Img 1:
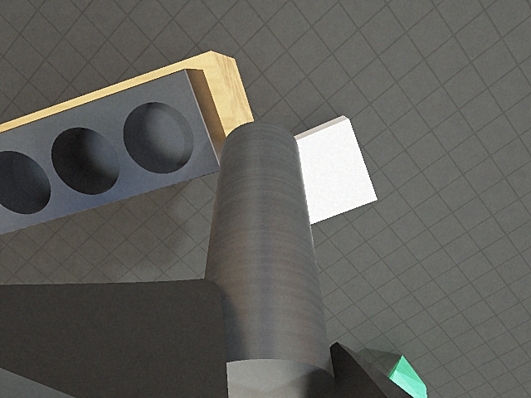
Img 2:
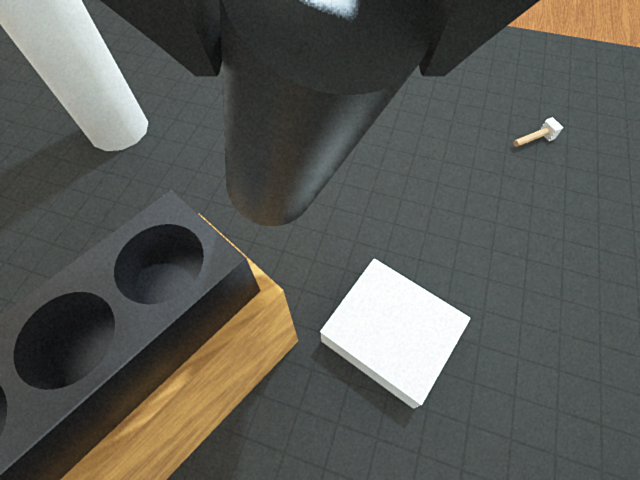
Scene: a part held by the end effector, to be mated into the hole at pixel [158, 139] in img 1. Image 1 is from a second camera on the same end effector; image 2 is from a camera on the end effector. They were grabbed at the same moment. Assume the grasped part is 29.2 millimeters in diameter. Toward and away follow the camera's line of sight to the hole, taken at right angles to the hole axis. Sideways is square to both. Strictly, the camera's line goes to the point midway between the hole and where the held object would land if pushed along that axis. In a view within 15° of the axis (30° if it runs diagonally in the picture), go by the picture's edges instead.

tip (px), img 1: (260, 154)
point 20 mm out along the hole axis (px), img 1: (139, 149)
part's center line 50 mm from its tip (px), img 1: (261, 267)
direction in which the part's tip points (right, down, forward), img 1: [-0.01, -0.69, 0.72]
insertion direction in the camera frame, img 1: [0.05, -0.35, 0.94]
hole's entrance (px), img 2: (159, 261)
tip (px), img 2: (271, 183)
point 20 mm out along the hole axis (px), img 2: (132, 232)
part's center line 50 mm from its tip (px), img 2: (296, 105)
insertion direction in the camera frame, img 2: [0.03, 0.49, 0.87]
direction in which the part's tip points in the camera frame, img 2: [-0.23, 0.17, 0.96]
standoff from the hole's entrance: 17 mm
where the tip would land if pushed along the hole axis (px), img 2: (277, 211)
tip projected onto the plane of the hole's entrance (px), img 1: (262, 145)
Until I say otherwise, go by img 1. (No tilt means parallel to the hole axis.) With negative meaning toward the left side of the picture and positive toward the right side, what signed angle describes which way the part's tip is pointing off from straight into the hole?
-4°
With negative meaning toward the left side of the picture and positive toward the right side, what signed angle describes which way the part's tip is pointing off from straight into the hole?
-4°
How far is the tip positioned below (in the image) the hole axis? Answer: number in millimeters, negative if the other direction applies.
2
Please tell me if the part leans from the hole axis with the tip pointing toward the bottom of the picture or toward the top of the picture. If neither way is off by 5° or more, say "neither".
up
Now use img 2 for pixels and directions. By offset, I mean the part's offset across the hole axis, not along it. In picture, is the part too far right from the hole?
Yes
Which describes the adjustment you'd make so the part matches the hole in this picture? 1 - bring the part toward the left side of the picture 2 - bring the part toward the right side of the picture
1
